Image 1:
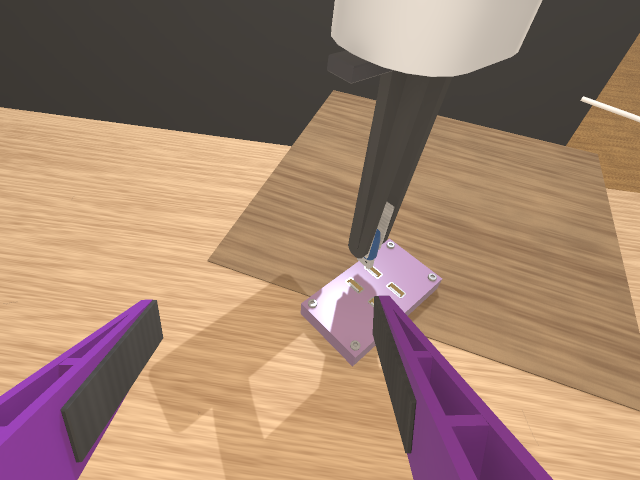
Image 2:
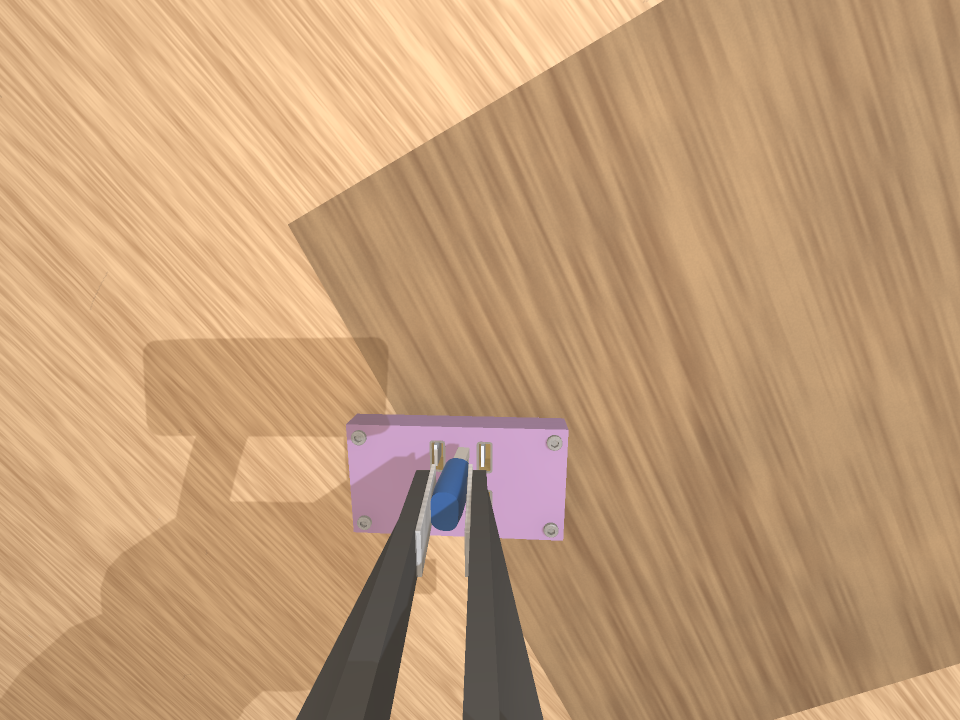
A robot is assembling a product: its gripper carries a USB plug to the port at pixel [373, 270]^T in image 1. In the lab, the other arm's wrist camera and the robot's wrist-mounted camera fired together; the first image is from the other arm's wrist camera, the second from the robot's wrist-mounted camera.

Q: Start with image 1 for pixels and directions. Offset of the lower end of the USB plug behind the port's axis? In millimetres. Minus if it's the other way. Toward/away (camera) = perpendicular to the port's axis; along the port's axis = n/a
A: -5

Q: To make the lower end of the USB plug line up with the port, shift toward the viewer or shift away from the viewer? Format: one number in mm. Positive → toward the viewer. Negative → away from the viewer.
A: -5

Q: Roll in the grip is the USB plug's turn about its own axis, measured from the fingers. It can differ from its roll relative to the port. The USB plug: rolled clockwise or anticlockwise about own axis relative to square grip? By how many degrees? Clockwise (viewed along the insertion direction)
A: 2° clockwise

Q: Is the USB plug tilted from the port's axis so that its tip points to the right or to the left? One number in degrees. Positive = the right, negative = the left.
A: 2

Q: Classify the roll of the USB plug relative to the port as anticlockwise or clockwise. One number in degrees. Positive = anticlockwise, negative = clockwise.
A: -2

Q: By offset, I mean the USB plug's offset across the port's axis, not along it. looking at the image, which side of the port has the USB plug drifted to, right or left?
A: left

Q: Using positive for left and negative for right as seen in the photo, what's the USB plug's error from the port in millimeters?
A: +7 mm
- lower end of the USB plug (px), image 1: [364, 262]
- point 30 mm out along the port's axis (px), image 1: [380, 244]
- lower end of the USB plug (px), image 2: [463, 461]
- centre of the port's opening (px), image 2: [484, 457]
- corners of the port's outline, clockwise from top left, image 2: [478, 443], [490, 444], [490, 471], [478, 470]
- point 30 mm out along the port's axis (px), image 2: [480, 495]
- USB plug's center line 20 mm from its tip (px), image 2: [453, 487]
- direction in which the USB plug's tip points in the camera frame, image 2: [0.13, -0.21, 0.97]
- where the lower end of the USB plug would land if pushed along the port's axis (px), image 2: [466, 448]
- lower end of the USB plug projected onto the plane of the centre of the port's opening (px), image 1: [362, 272]

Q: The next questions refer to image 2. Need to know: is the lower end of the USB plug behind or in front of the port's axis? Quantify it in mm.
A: 3 mm in front

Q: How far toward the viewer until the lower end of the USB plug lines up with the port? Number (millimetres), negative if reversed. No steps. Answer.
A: -3

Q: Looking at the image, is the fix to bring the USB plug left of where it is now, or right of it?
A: The fix is to bring it right.

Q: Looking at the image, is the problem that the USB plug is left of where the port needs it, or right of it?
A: It's left of it.
